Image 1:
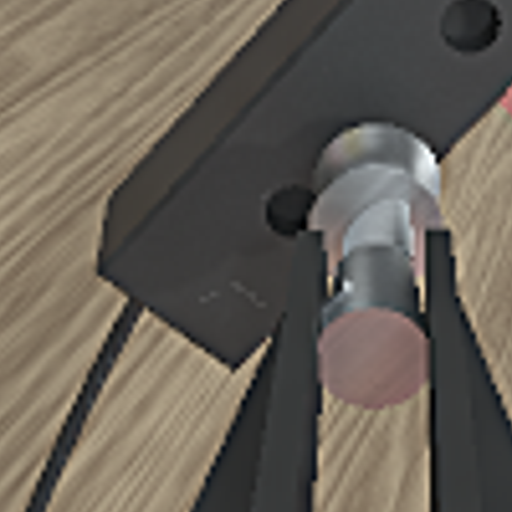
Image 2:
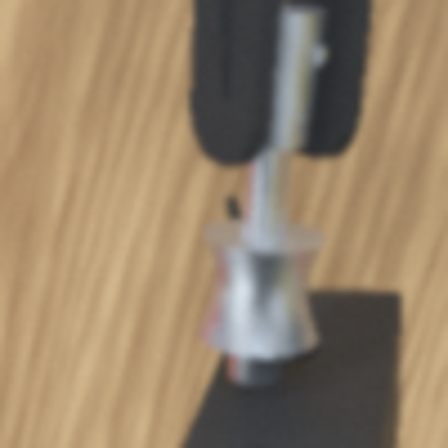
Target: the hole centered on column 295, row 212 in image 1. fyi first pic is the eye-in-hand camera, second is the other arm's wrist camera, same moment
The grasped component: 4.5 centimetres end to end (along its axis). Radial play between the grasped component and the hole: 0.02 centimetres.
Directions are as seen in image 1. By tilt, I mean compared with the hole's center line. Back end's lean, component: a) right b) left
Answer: b
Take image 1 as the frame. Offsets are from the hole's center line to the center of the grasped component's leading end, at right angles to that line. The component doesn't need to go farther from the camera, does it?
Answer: Yes, it does.
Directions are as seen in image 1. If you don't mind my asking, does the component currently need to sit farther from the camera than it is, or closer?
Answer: farther
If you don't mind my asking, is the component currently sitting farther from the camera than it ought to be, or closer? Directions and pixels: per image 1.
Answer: closer
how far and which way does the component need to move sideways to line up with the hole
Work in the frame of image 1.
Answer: 10.8 mm left
